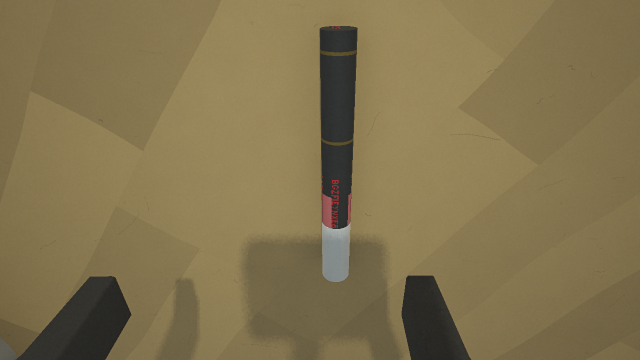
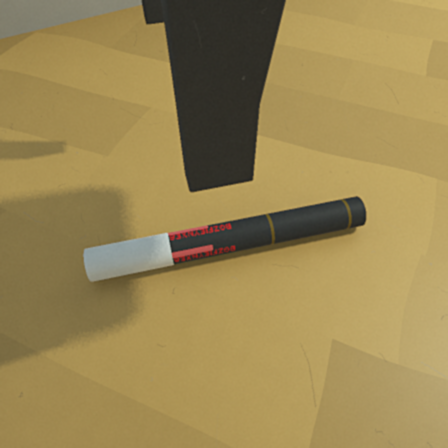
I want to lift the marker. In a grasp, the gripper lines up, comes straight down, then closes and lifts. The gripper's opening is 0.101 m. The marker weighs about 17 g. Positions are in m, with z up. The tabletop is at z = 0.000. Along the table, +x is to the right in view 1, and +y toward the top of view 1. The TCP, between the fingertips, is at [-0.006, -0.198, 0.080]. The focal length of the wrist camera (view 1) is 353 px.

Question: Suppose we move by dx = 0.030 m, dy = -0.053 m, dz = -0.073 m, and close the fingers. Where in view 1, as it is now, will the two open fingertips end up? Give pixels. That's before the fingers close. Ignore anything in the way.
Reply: [255, 263] and [420, 262]

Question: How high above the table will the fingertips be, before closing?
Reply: 0.007 m

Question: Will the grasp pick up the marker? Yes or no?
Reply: Yes
